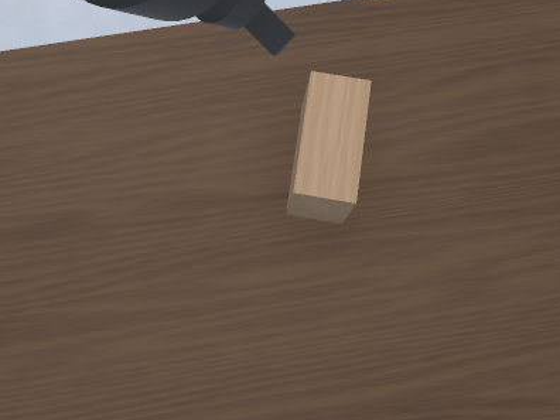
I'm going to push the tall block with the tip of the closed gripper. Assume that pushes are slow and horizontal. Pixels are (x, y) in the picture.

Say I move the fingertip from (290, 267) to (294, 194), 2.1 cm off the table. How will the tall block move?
It slides, and turns clockwise by about 15° (seen from above).

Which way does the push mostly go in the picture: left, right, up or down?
up
